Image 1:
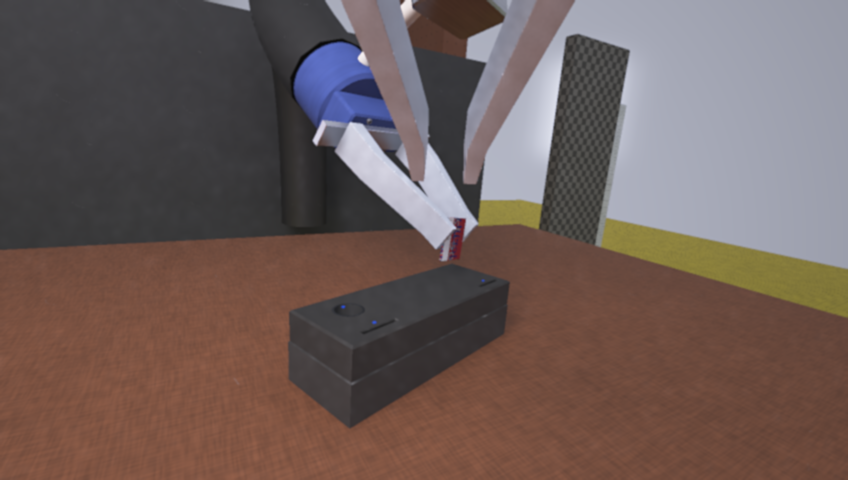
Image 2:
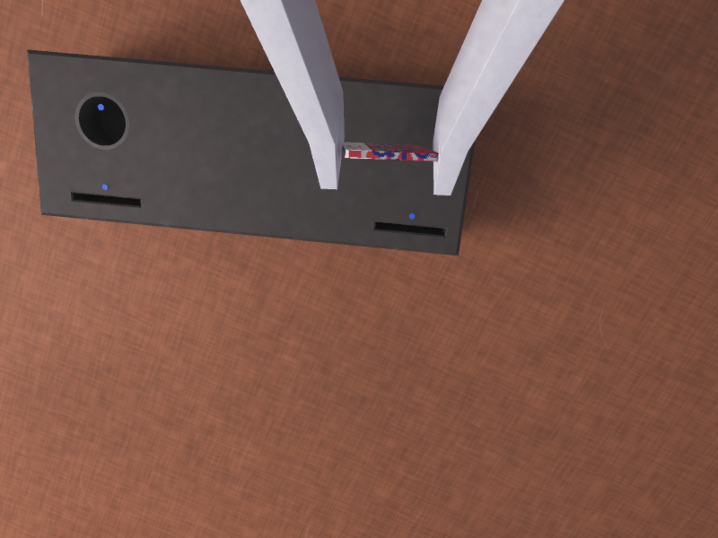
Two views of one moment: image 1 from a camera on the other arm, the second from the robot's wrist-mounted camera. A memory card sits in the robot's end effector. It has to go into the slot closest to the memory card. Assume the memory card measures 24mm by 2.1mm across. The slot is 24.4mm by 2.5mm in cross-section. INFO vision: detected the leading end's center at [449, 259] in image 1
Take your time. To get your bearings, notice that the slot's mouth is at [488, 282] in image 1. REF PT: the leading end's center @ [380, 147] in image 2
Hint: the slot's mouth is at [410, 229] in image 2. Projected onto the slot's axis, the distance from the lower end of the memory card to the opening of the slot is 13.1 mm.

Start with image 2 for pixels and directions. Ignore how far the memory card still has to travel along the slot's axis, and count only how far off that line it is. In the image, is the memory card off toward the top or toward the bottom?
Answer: Top
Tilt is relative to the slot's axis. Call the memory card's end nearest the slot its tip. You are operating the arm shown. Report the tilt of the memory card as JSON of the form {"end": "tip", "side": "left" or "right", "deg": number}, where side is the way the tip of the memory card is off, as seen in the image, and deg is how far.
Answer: {"end": "tip", "side": "left", "deg": 6.8}
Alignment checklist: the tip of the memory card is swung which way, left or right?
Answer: left
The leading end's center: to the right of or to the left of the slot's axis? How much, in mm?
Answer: Left, 11 mm
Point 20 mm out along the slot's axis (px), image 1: [491, 256]
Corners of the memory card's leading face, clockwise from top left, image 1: [439, 260], [457, 258], [459, 259], [441, 261]
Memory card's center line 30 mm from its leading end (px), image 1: [456, 220]
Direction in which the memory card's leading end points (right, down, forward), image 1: [-0.15, 0.98, 0.15]
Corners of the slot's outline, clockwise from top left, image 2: [375, 222], [446, 228], [445, 236], [375, 229]
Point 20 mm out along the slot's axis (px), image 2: [412, 242]
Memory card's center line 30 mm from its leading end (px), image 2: [391, 154]
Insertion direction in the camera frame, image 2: [0.06, -0.28, 0.96]
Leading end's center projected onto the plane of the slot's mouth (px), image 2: [380, 145]
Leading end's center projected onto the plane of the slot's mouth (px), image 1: [448, 276]
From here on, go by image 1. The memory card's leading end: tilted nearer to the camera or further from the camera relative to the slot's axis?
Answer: Nearer
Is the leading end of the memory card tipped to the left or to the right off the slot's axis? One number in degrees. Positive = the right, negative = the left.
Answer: -3.9
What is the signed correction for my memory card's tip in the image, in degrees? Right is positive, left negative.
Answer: 3.9°
